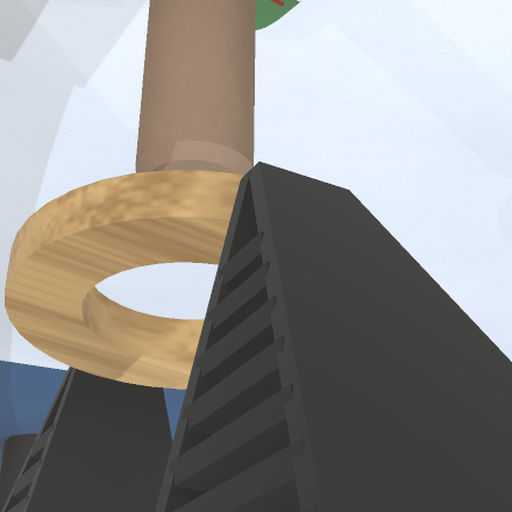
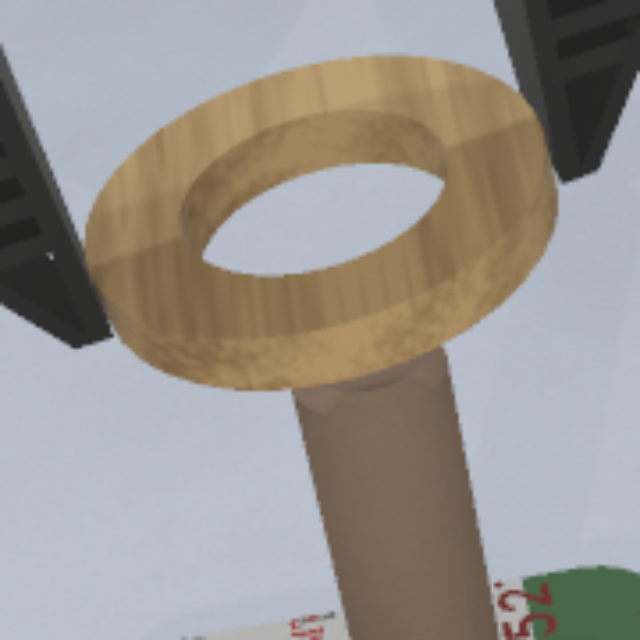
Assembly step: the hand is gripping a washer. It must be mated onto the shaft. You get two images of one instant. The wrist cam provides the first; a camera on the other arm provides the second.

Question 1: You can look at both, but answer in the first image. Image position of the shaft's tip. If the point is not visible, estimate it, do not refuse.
[193, 183]

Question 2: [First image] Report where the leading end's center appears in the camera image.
[189, 272]

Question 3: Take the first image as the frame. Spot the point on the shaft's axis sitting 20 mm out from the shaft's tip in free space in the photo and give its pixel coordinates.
[185, 343]

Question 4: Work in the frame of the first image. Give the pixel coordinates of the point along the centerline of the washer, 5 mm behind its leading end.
[188, 312]

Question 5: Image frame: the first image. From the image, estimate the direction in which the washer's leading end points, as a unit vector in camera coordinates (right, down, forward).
[0.04, -0.80, 0.59]

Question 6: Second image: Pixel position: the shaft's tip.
[365, 355]

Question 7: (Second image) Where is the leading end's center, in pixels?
[331, 243]

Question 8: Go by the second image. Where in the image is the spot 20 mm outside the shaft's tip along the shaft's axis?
[323, 157]

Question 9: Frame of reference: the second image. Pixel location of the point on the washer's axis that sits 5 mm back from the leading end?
[315, 195]

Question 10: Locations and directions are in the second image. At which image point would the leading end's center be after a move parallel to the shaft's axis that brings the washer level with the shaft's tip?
[356, 359]

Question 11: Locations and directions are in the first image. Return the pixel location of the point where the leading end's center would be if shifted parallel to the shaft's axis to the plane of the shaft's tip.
[194, 179]

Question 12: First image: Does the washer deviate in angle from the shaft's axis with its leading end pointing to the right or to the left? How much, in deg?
left, 1.4°

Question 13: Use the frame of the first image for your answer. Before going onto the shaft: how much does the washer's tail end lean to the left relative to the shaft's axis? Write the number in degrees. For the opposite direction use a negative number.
-1.4

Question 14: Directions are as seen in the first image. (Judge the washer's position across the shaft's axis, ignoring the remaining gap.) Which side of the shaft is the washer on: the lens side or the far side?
the lens side

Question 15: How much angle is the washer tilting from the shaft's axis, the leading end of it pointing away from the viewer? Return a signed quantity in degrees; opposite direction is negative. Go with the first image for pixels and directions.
5.7

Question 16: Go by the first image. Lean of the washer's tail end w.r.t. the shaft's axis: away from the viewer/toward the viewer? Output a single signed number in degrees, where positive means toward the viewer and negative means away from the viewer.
5.7

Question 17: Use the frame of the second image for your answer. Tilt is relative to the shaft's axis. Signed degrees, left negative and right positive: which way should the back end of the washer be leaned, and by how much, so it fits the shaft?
+5.6°

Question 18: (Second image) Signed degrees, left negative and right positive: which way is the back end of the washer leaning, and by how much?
-5.6°
